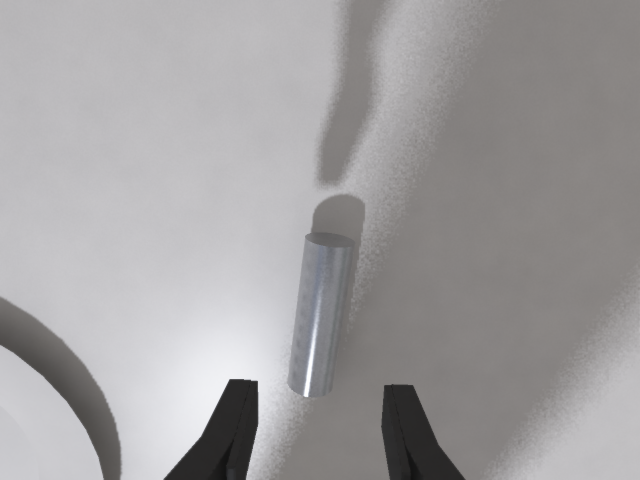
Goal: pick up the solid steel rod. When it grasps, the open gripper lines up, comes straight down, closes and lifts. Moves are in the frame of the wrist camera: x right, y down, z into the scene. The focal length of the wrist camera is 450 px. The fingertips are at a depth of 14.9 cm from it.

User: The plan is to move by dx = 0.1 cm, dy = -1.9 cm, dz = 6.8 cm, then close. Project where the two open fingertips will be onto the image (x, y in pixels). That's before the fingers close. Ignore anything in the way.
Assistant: (279, 312) and (364, 315)

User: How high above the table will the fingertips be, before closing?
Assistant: 1.0 cm

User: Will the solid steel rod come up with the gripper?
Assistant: Yes.
